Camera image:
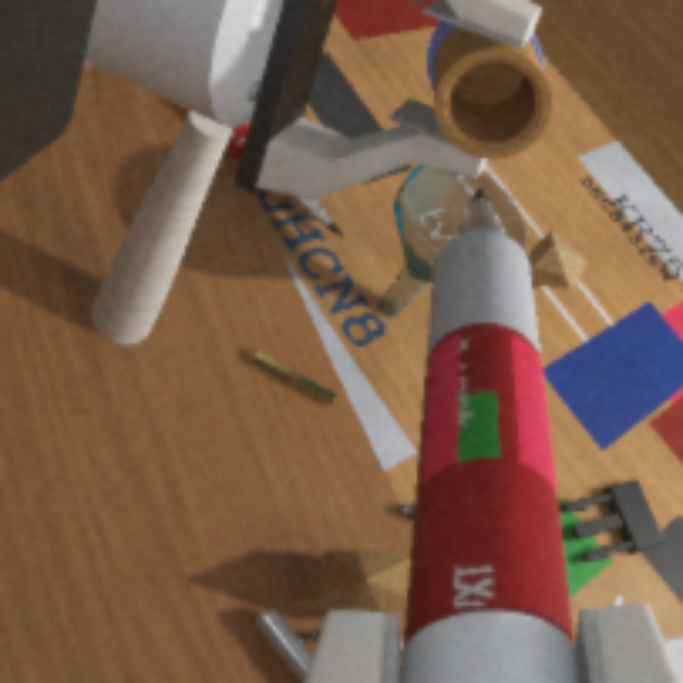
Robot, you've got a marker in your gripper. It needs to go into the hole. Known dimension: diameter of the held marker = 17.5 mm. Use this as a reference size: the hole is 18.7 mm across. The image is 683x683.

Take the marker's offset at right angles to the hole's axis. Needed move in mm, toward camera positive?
18 mm

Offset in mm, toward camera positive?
-18 mm

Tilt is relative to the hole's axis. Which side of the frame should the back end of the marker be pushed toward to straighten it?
Right

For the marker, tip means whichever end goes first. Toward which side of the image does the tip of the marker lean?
Right

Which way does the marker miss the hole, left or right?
left

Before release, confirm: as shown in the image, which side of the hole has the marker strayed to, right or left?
Left
